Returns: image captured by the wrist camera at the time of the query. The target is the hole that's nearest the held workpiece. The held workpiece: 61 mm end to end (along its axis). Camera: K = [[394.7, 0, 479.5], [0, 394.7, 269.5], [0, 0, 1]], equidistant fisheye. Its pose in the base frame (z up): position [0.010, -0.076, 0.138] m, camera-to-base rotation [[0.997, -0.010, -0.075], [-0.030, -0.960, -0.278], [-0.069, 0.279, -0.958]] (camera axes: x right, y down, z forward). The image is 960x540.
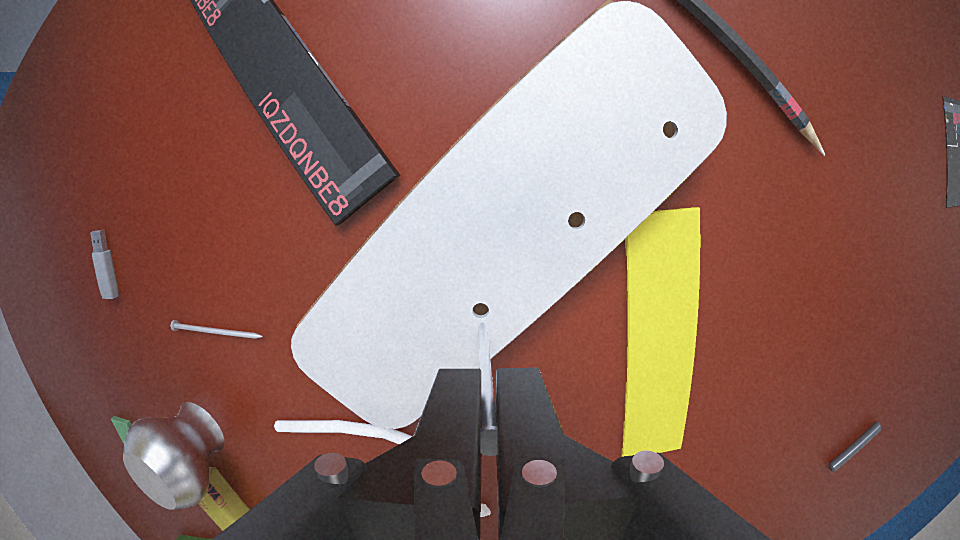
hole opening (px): (480, 310)
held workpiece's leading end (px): (482, 322)
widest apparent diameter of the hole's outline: 17 px
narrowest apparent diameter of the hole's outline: 15 px
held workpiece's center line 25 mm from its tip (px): (484, 355)
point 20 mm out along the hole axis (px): (479, 342)
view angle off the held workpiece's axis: 20.0°
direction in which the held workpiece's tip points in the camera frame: [-0.02, -0.21, 0.98]
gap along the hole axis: 2.5 mm
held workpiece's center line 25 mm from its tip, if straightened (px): (481, 366)
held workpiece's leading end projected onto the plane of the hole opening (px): (482, 319)
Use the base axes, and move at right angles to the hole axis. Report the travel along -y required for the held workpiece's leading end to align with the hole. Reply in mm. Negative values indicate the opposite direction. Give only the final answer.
-3.0
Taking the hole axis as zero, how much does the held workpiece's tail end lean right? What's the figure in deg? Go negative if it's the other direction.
1.7
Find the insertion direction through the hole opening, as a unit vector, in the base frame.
[-0.05, 0.05, -1.00]
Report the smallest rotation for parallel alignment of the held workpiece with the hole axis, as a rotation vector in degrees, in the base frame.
[7, -2, 0]
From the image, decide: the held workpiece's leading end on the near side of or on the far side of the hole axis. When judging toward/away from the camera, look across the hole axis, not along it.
far side
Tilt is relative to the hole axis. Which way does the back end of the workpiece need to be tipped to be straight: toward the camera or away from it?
The back end needs to be tipped away from the camera.
